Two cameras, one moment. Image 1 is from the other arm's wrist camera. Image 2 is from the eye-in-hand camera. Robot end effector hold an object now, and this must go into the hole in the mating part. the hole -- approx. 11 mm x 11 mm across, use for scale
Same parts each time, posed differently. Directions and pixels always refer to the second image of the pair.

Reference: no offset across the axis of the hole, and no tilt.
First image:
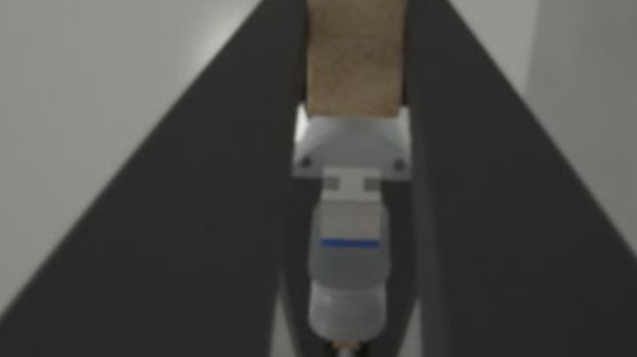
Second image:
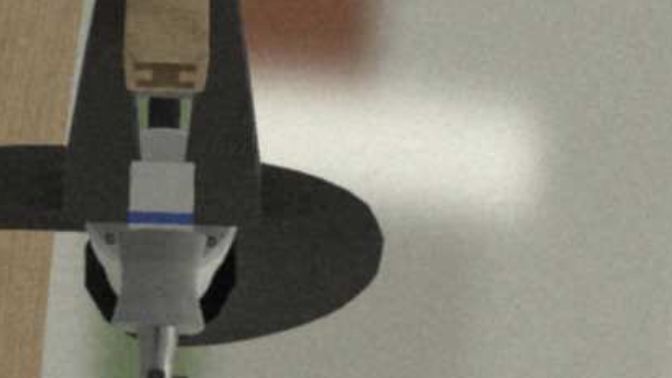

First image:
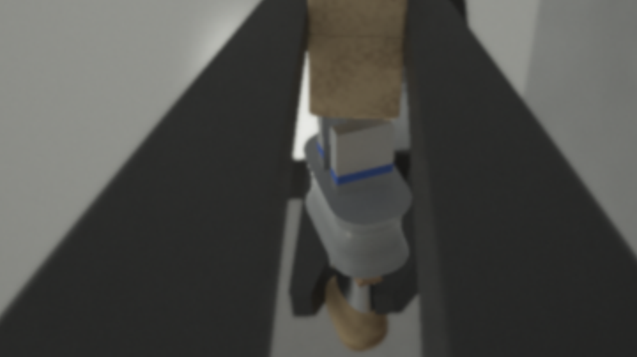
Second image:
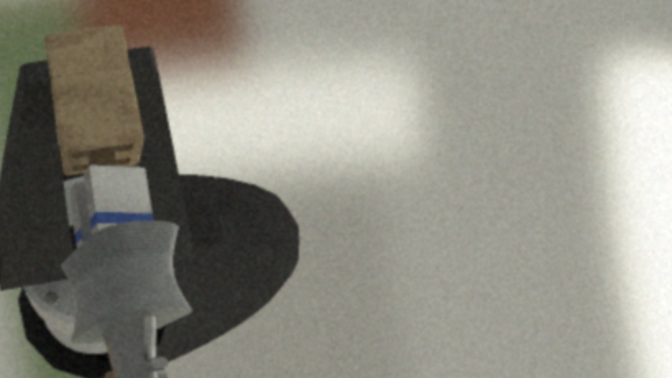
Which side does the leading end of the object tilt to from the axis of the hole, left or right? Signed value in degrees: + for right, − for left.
1
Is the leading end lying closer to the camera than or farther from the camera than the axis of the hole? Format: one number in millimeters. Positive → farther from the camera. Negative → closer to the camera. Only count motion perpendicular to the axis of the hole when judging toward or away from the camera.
-2.0
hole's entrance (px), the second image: (102,158)

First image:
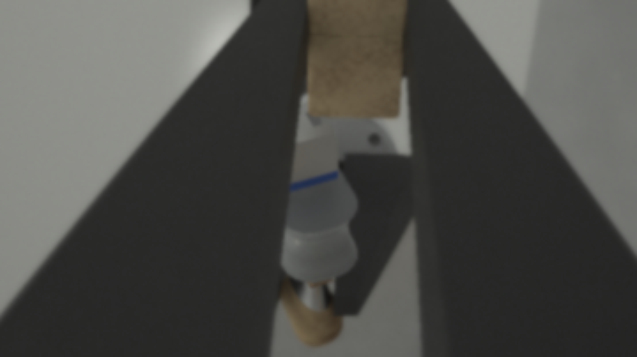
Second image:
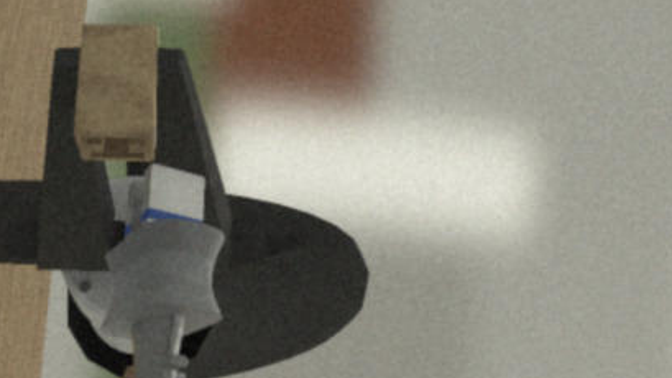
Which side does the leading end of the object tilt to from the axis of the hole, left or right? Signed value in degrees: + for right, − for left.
2
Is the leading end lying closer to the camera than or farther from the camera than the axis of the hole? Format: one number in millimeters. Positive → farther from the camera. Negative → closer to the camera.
-2.2
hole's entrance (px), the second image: (115,148)

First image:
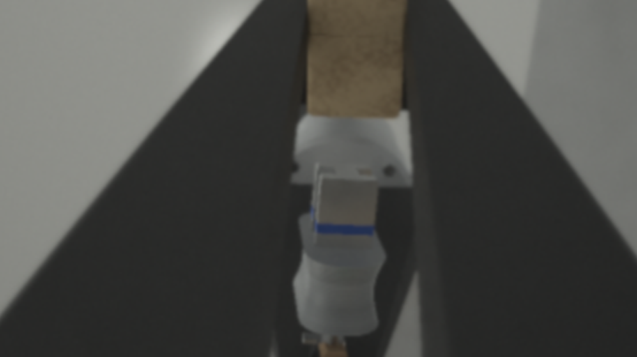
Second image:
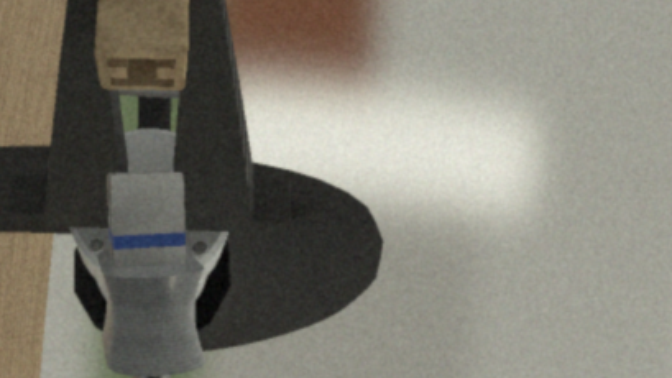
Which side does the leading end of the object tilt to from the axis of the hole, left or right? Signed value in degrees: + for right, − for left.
-4
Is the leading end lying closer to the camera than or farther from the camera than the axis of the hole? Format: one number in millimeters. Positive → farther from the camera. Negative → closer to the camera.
-5.5
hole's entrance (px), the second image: (141,73)

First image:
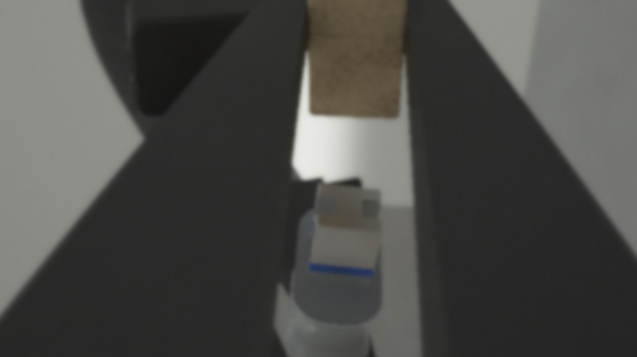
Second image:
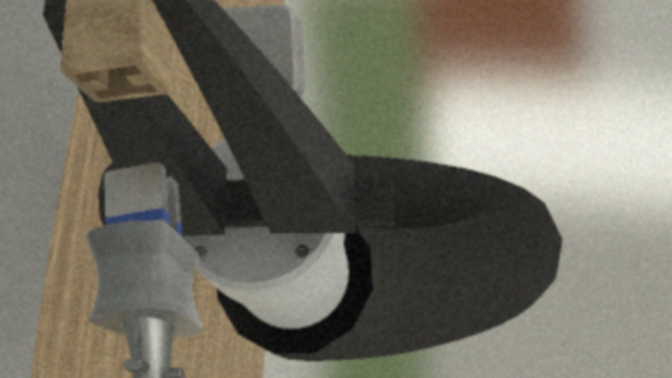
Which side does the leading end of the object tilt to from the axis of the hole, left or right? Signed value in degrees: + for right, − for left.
-4
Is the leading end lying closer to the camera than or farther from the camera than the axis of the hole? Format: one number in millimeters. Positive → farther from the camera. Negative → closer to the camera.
12.1
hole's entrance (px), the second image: (116,82)
